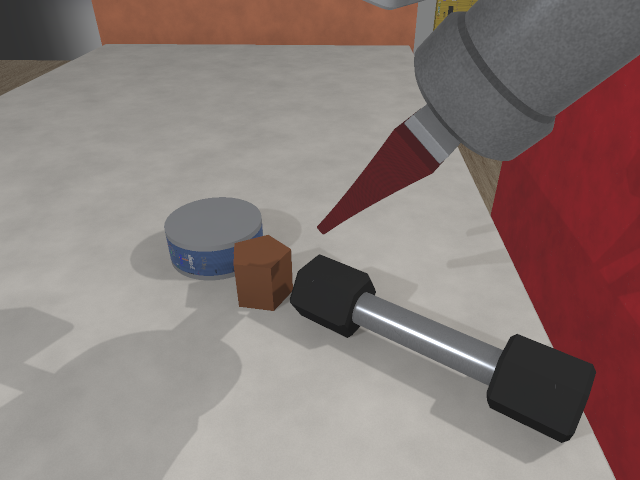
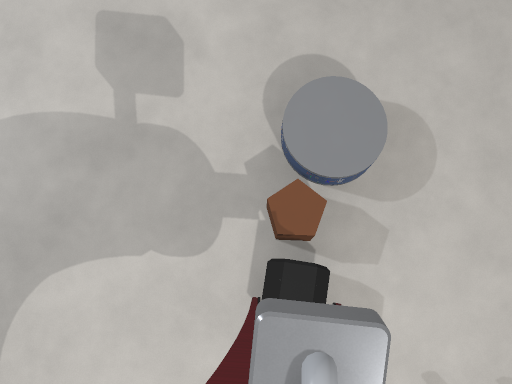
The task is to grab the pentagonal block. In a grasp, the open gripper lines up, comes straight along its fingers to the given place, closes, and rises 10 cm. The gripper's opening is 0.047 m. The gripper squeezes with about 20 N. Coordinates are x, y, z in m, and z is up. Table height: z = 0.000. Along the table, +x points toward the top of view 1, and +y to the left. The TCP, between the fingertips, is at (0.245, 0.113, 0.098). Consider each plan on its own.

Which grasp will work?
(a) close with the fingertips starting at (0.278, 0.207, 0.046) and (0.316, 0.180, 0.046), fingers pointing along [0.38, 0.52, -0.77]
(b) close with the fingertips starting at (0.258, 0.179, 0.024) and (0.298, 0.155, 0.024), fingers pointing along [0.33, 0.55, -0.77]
(b)
